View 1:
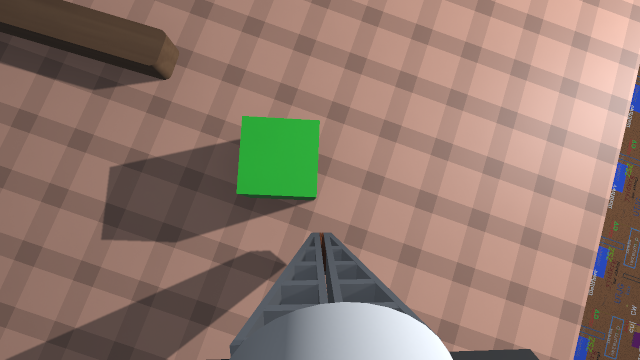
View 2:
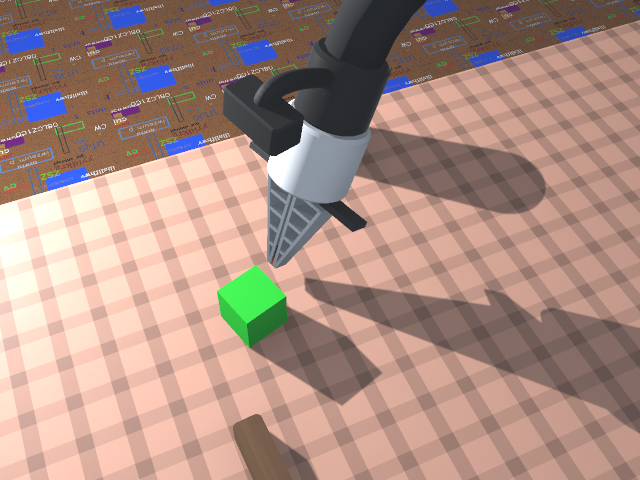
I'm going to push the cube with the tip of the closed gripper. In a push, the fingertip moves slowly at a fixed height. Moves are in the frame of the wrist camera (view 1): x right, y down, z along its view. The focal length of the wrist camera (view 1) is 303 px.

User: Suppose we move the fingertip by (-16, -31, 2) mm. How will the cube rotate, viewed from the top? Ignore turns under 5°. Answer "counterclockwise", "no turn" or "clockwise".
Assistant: no turn

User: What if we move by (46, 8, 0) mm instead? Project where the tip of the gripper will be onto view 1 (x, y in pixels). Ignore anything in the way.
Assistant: (402, 257)
